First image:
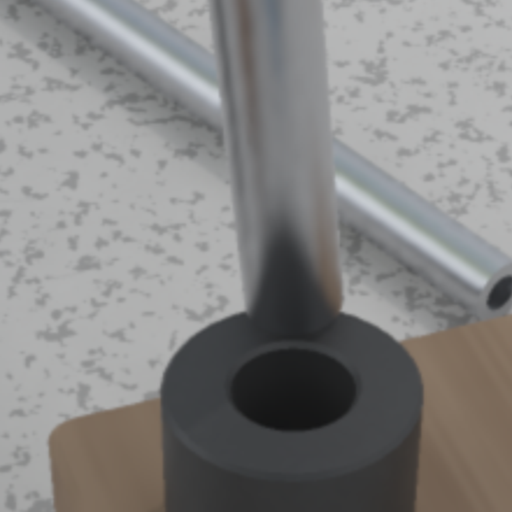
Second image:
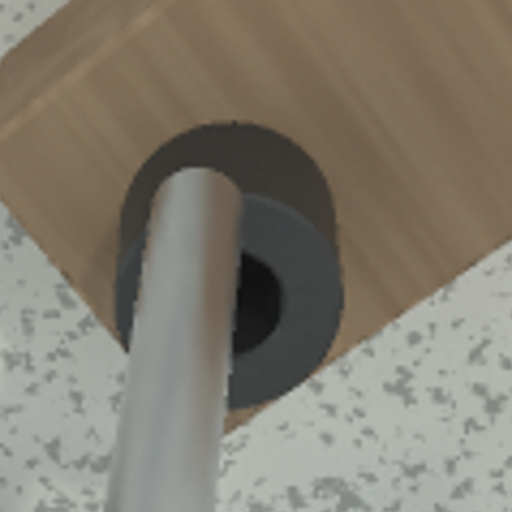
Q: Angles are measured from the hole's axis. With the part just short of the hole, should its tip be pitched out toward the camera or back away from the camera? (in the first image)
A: Out toward the camera
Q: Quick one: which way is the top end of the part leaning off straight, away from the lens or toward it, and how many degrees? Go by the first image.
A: Toward the lens, 3.8°
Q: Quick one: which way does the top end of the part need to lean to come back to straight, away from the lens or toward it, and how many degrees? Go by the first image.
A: Away from the lens, 3.8°
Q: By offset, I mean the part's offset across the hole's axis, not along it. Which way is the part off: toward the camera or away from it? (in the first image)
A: Away from the camera, 9 mm.
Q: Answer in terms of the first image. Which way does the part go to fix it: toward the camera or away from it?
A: Toward the camera, 9 mm.
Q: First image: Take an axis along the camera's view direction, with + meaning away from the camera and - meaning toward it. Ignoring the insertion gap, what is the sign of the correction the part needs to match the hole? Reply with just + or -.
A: -
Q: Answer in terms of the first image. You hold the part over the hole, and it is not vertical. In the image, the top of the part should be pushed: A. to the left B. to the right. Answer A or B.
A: B
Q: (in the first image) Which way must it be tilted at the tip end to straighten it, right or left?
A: left
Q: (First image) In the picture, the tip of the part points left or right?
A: right
